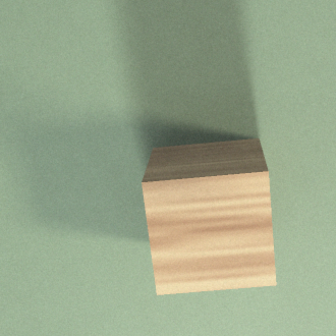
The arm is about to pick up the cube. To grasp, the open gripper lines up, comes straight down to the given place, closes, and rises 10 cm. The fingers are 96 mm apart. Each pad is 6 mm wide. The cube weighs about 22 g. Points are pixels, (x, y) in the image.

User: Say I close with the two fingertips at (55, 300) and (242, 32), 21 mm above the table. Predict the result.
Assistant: It slips out as the fingers close.
